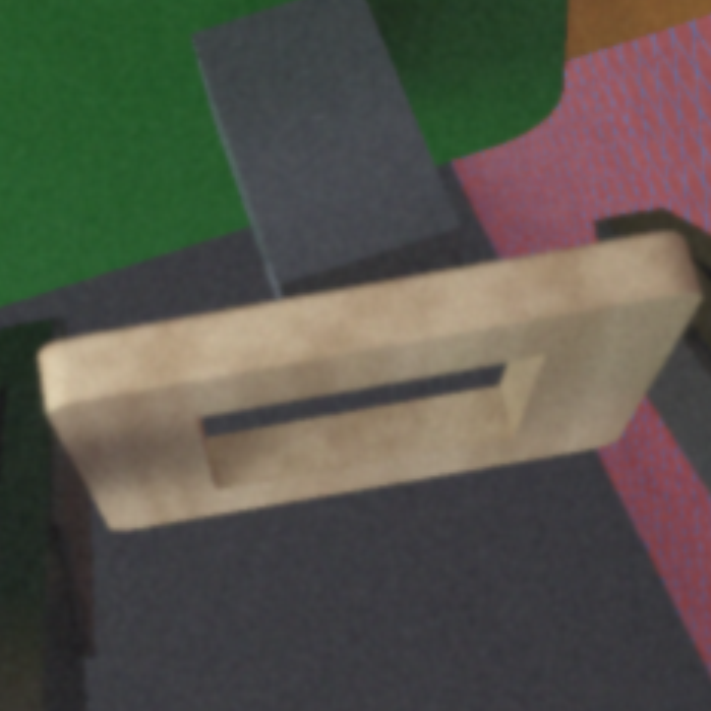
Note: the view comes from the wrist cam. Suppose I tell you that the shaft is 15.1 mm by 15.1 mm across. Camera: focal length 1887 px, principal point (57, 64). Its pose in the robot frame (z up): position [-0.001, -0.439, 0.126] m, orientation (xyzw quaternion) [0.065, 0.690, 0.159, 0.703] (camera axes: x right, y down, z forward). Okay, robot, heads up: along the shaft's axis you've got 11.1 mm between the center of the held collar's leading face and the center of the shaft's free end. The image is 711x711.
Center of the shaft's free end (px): (374, 293)
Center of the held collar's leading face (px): (354, 372)
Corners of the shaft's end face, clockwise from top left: (278, 285), (460, 226), (463, 302), (296, 355)
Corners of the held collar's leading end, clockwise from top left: (34, 343), (687, 225), (601, 394), (104, 482)
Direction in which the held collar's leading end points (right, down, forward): [-0.14, -0.89, 0.43]
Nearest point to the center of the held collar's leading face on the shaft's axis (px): (421, 415)
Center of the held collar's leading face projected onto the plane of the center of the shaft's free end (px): (306, 243)
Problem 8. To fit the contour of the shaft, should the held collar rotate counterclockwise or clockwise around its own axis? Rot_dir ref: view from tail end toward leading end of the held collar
Counterclockwise
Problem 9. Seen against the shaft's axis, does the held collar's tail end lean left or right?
Left
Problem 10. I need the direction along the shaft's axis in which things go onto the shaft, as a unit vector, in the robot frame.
[0.64, -0.77, 0.00]
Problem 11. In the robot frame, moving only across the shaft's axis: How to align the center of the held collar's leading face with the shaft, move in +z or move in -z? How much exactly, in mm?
-z, 4.7 mm
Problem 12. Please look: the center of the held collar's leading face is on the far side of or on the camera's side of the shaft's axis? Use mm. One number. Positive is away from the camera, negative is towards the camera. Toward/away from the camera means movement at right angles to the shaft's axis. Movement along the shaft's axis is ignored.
-13.7
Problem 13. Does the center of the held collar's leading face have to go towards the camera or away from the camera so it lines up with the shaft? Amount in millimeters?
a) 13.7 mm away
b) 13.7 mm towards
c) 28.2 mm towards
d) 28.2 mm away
a
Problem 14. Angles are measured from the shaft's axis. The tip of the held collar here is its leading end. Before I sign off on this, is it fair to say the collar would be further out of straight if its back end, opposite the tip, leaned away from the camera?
Yes
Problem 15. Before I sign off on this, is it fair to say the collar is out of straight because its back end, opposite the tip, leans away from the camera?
Yes
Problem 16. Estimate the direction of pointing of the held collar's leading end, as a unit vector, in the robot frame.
[0.54, -0.83, -0.12]
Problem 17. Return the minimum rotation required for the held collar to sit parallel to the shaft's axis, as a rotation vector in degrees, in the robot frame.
[-5, -5, 7]
